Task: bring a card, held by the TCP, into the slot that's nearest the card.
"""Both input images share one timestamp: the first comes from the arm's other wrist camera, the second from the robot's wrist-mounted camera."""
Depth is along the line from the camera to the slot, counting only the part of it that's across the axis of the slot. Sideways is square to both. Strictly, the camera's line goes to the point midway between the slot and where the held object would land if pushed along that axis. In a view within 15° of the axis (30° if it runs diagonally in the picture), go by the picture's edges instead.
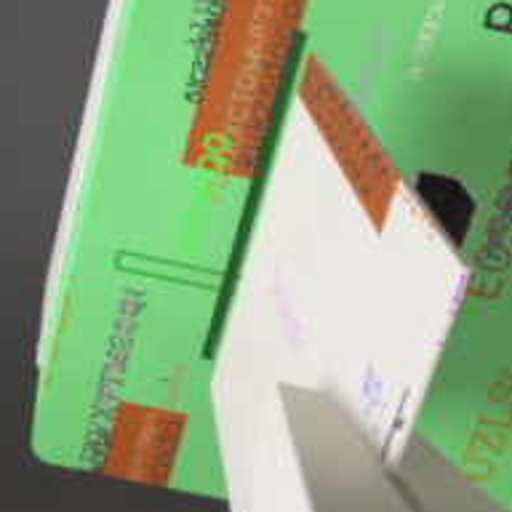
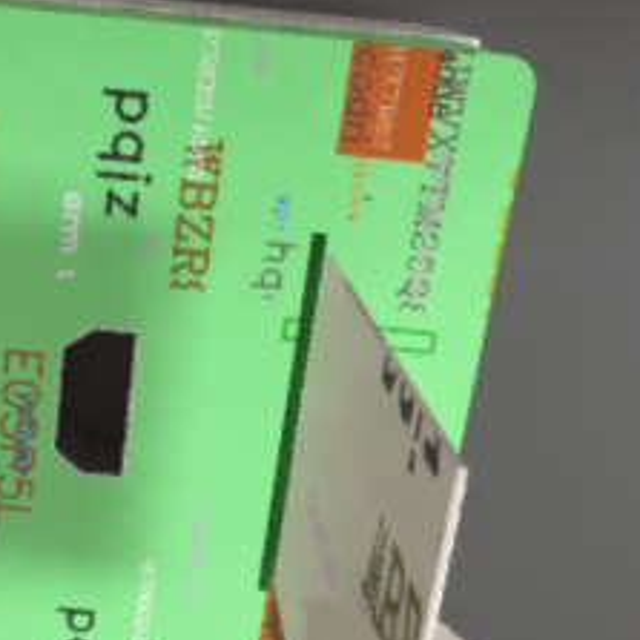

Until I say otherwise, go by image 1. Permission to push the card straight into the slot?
Yes. It's lined up and straight, so slide it straight in.
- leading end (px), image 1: (259, 228)
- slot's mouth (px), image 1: (251, 204)
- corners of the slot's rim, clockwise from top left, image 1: (294, 29), (308, 32), (213, 360), (200, 357)
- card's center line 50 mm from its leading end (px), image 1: (307, 372)
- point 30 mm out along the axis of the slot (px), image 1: (273, 270)
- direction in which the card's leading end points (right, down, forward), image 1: [0.03, -0.42, 0.91]
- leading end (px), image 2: (298, 447)
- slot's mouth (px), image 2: (290, 421)
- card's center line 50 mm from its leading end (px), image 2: (343, 595)
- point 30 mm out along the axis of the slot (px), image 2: (313, 494)
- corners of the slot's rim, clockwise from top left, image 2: (311, 233), (328, 234), (271, 590), (256, 589)
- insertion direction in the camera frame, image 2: [0.04, -0.40, 0.91]
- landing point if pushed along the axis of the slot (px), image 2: (290, 421)
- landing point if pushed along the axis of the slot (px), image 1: (251, 204)
